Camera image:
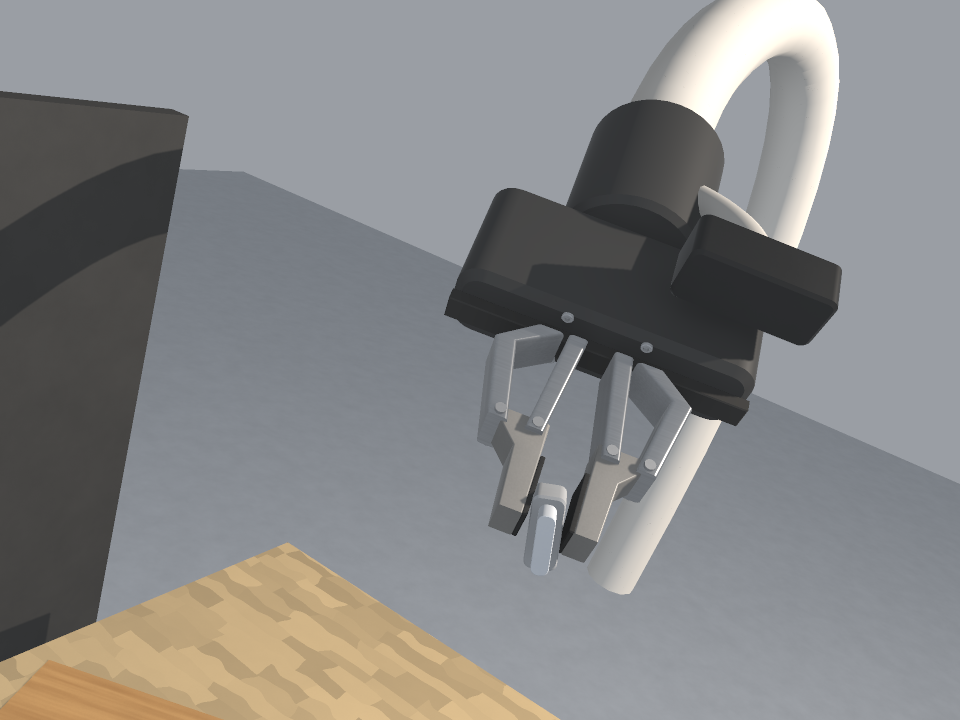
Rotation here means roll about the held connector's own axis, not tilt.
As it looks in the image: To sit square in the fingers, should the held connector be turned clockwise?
yes
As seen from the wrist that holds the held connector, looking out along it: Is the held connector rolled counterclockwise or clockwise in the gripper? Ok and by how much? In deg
clockwise, 12.9°
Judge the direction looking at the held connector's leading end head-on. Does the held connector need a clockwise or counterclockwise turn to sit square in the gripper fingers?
clockwise
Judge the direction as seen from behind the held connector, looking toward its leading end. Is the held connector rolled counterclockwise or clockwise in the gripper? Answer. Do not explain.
clockwise
